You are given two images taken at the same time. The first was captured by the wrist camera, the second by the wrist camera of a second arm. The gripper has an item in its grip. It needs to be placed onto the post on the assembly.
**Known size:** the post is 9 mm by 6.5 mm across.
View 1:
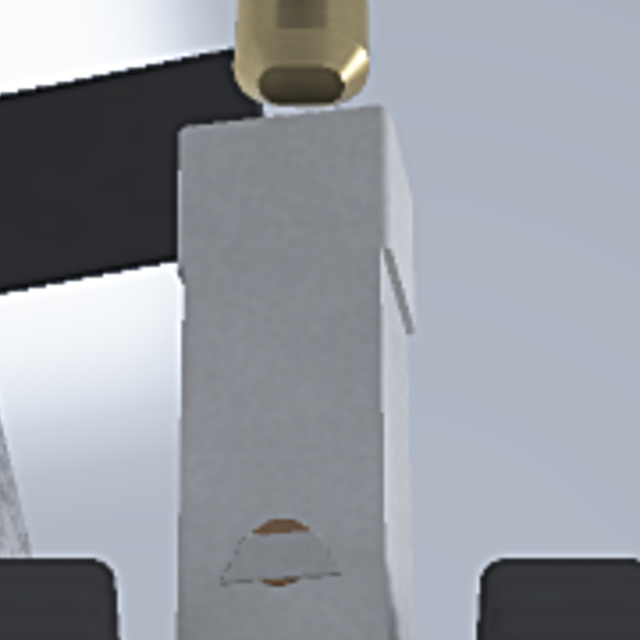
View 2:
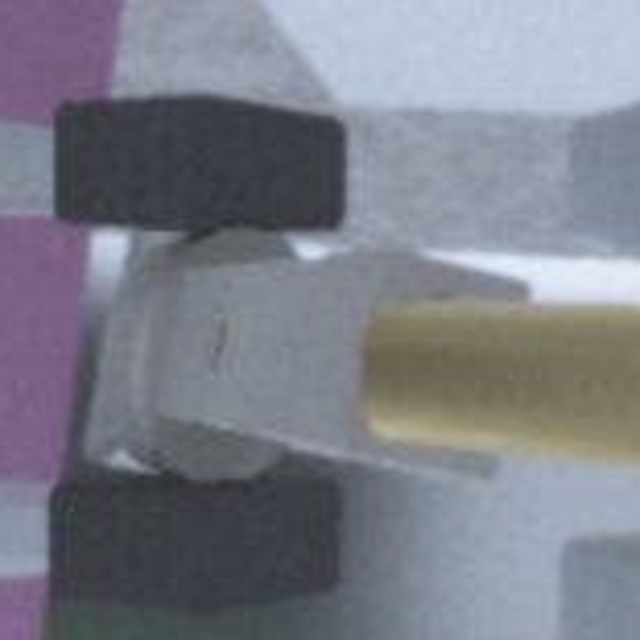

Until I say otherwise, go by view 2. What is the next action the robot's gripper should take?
Swing the item's back end 13 degrees nearer to the camera, pivoting on its leading end. Turn it 11 degrees clockwise, as seen from its back end. Shift the item 5.2 mm nearer to the camera. Then push it straight on.
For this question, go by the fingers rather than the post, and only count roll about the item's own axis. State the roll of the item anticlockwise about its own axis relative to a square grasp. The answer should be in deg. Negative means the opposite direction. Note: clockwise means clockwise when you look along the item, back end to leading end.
11
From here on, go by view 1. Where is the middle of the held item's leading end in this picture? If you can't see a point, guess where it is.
(298, 163)
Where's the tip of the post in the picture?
(301, 85)
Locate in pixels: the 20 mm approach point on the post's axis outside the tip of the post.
(297, 312)
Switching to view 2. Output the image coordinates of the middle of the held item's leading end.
(439, 366)
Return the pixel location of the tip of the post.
(388, 369)
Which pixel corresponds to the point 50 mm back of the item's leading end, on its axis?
(212, 354)
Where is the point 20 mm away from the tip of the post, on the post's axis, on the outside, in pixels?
(225, 359)
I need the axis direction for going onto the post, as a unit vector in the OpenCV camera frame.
[0.63, 0.02, -0.78]
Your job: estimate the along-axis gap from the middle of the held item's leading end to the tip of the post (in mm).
1.6 mm
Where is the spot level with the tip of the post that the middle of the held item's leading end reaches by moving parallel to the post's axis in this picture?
(454, 367)
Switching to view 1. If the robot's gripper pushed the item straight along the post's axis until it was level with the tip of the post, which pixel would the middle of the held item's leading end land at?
(299, 147)
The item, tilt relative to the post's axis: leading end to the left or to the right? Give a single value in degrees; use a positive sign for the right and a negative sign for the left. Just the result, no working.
-1
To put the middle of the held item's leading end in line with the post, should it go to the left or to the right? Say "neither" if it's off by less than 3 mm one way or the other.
neither
